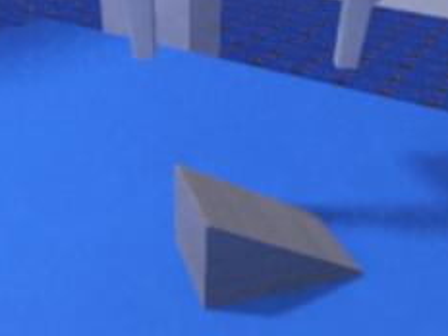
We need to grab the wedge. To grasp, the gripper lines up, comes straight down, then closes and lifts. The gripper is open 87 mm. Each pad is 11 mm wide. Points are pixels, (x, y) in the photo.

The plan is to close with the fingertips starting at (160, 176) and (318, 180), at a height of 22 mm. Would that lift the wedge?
No.
